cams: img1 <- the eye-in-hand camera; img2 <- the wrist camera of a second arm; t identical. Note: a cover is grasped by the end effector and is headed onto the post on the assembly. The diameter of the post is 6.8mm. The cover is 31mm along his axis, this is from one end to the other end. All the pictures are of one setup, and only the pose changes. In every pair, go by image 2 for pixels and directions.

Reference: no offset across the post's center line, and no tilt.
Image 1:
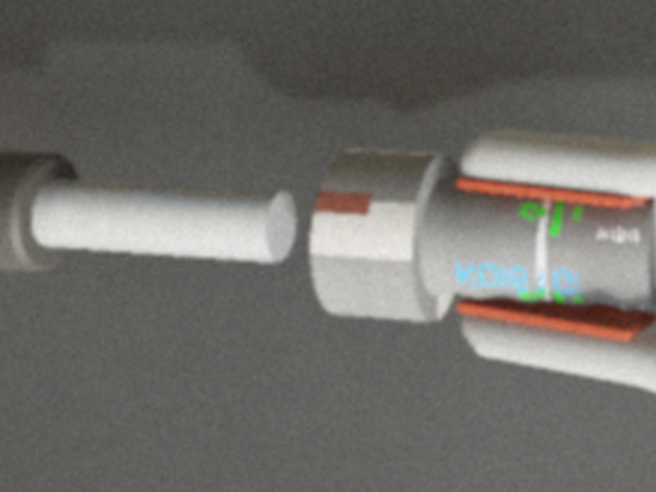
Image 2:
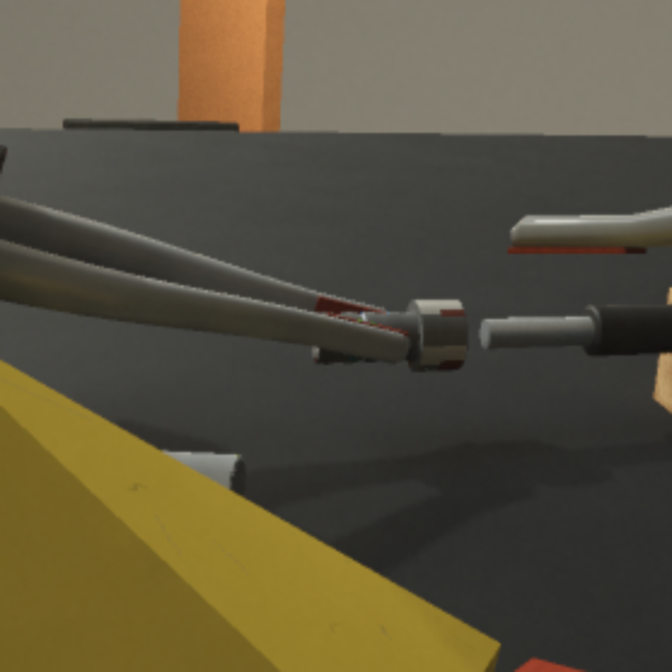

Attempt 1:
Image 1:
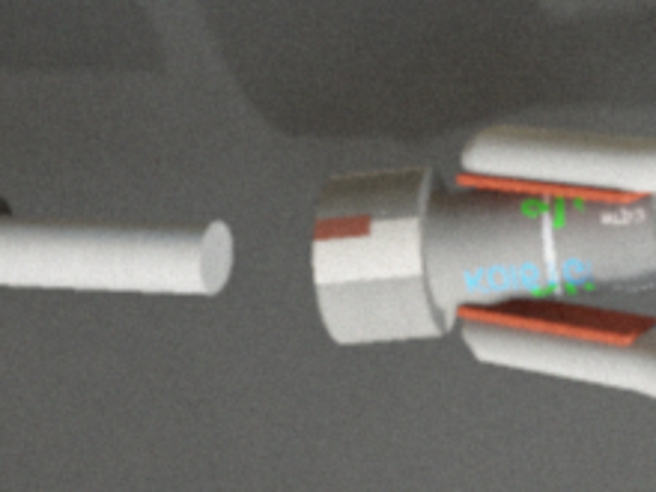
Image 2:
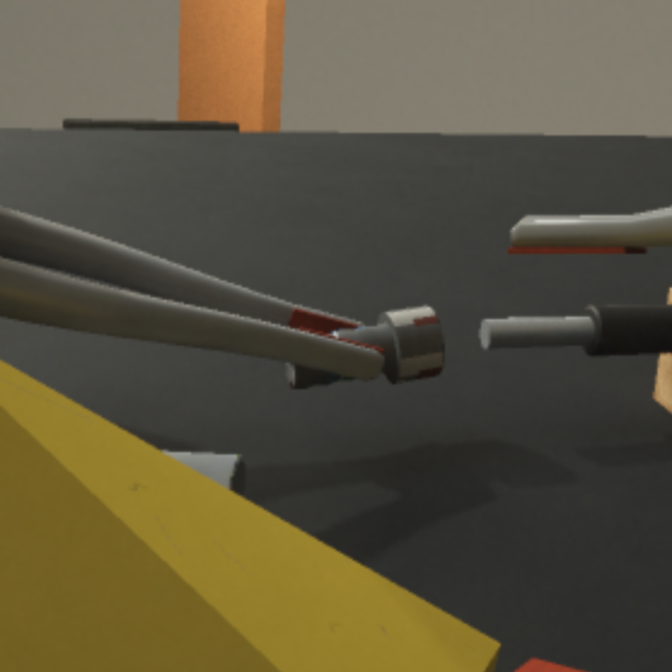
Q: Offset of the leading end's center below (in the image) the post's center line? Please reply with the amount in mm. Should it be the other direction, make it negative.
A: 1.2

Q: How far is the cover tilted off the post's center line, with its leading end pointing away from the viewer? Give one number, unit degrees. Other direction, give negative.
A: 4

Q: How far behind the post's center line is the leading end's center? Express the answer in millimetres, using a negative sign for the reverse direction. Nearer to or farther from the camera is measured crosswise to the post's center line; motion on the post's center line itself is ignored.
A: 0.5

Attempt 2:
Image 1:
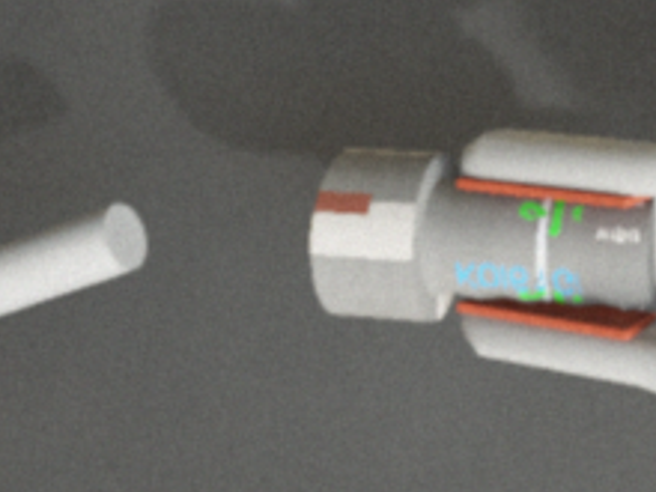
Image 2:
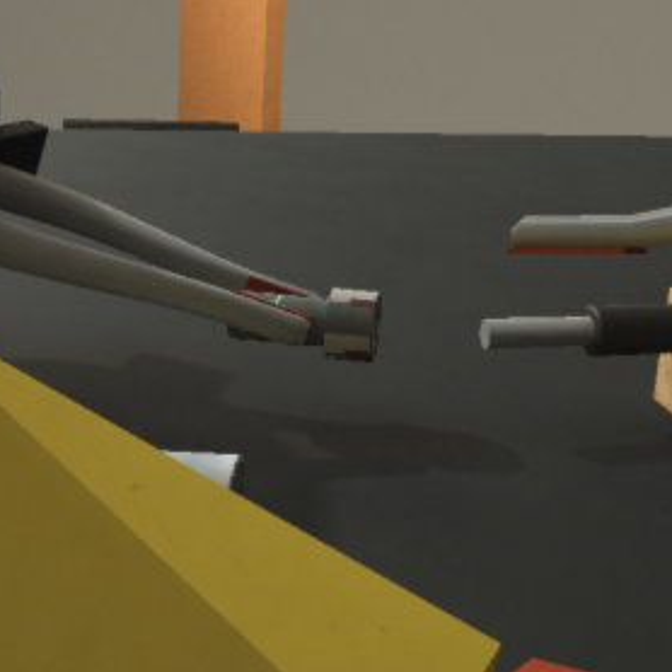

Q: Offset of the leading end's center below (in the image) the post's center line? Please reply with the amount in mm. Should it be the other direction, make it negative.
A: -2.2

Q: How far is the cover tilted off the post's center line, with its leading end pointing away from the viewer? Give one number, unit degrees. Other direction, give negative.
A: -19

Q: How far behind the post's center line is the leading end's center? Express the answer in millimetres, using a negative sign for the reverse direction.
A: 6.0

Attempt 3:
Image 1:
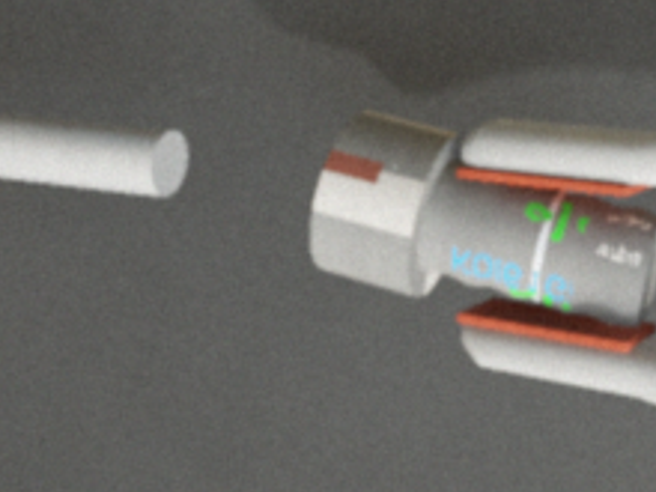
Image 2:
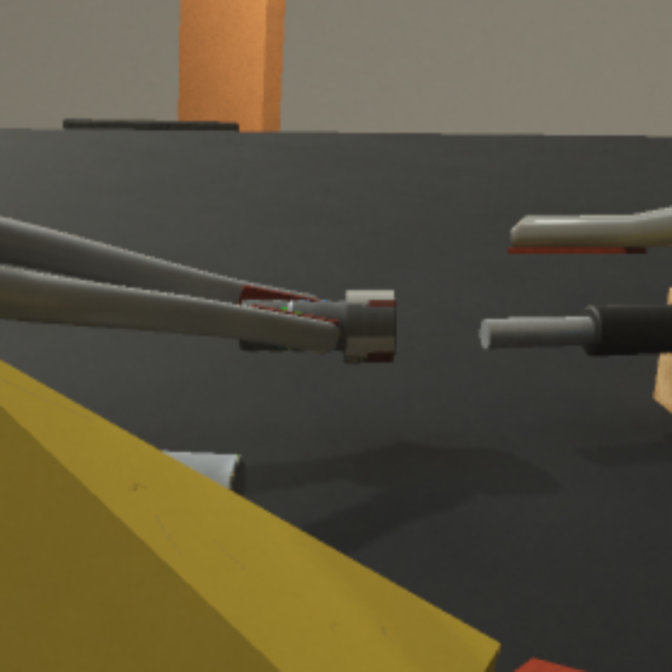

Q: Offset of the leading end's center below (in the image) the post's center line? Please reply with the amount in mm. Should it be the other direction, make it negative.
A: -2.2

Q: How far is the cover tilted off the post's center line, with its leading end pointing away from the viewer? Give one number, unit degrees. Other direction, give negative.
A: -9

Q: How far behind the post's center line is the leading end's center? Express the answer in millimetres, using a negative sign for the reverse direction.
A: -0.8
